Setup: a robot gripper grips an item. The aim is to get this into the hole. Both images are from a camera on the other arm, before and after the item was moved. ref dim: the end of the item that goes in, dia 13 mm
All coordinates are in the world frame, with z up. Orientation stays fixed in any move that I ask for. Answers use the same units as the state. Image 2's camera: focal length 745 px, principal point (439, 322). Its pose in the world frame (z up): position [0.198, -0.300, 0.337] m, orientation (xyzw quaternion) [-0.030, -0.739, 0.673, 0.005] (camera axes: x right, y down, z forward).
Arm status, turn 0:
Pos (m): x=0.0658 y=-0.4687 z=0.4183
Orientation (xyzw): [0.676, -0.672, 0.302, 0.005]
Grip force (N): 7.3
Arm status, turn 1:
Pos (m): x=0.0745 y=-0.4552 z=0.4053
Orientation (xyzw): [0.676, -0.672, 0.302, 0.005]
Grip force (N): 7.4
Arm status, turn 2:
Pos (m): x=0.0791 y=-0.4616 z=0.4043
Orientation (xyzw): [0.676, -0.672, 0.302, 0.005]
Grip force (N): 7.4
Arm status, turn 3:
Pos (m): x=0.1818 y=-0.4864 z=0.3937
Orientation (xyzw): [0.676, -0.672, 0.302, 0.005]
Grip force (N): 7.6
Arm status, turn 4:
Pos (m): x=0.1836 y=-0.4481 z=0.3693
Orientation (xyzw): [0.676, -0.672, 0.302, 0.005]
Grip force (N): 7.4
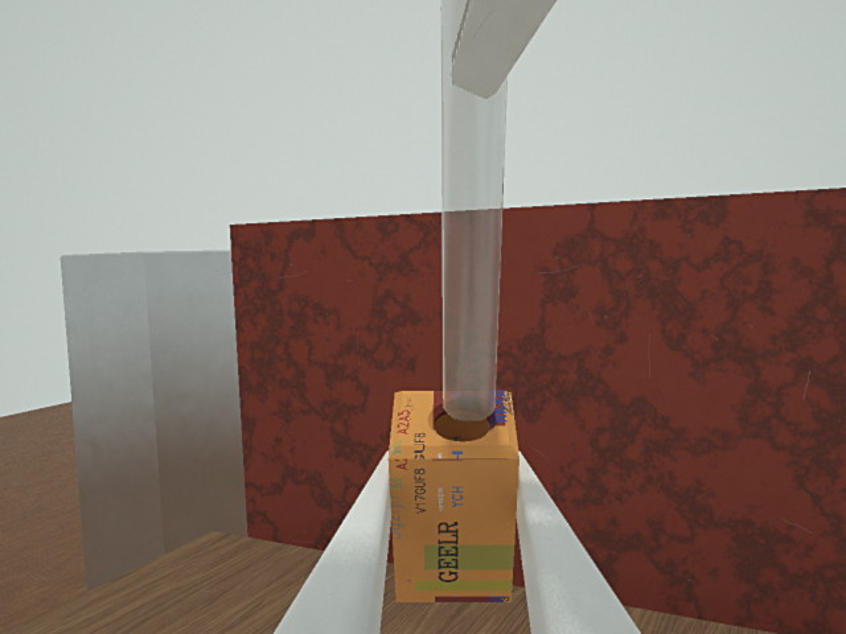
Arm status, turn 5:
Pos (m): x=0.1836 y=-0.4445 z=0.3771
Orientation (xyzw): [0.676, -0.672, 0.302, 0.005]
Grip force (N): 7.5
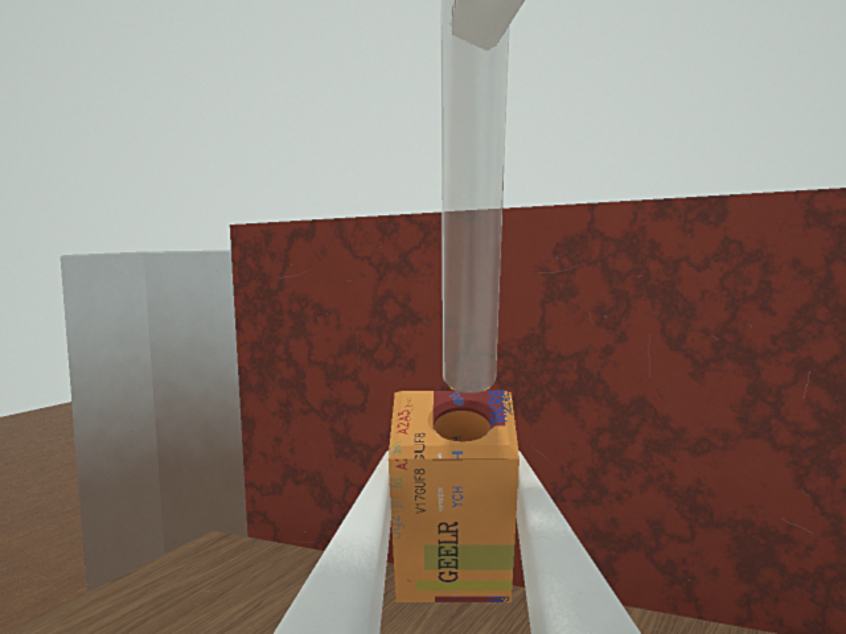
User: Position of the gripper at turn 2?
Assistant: x=0.0791 y=-0.4616 z=0.4043
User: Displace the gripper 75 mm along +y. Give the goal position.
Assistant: x=0.1836 y=-0.3695 z=0.3771
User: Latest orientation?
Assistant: [0.676, -0.672, 0.302, 0.005]
